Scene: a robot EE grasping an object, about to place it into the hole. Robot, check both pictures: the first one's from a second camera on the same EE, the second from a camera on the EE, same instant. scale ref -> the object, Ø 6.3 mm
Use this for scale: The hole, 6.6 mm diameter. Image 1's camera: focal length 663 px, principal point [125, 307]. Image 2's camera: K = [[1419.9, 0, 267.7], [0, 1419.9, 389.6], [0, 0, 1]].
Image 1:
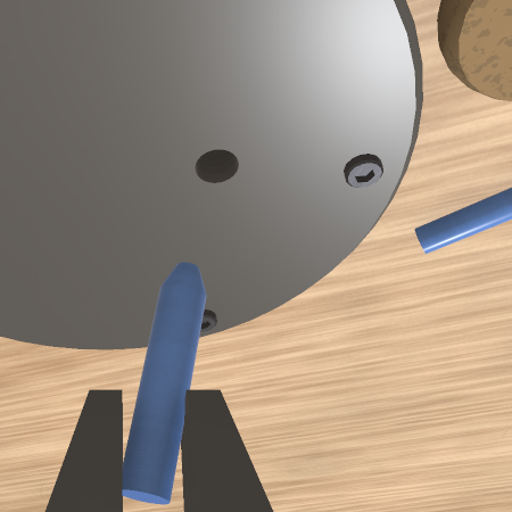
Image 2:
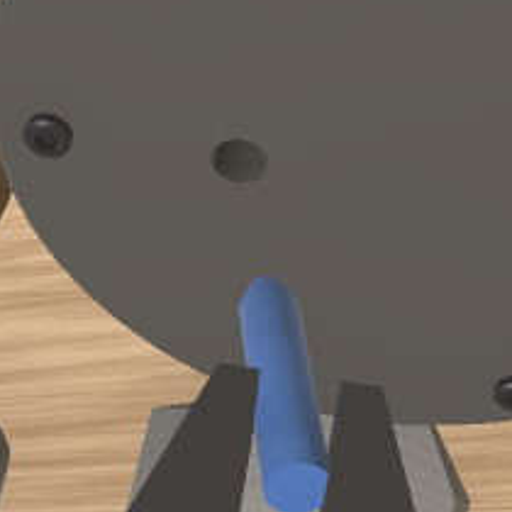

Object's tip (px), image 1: [187, 268]
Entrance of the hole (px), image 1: [216, 166]
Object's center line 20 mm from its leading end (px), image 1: [160, 407]
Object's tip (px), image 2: [265, 287]
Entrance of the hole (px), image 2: [239, 161]
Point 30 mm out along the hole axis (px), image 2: [198, 356]
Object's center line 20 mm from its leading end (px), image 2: [285, 409]
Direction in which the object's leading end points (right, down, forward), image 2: [-0.10, -0.64, 0.76]
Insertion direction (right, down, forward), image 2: [0.13, -0.77, 0.63]
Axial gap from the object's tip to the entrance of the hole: 0.020 m
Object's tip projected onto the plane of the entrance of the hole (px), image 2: [287, 163]
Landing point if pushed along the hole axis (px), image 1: [180, 170]

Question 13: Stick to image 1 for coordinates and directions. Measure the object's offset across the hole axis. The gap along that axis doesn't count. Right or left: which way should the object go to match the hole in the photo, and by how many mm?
Right, 6 mm

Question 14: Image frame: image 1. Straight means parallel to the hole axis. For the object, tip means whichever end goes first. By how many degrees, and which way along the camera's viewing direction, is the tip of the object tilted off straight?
10° toward the camera

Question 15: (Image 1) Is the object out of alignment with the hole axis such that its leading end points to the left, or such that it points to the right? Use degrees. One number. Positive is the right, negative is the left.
14

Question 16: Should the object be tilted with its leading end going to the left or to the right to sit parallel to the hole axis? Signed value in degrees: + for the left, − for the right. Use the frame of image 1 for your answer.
14
